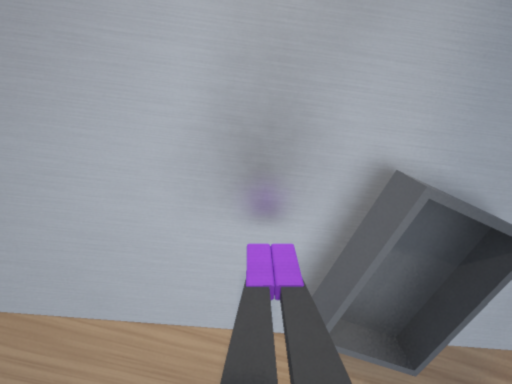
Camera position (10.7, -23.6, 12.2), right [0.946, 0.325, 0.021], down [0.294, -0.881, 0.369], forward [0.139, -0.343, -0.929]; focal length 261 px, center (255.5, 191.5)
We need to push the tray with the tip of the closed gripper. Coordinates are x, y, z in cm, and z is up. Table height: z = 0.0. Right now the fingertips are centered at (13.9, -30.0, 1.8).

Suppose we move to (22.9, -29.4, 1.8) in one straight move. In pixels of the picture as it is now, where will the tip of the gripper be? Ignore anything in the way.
(439, 287)

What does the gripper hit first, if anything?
The tray
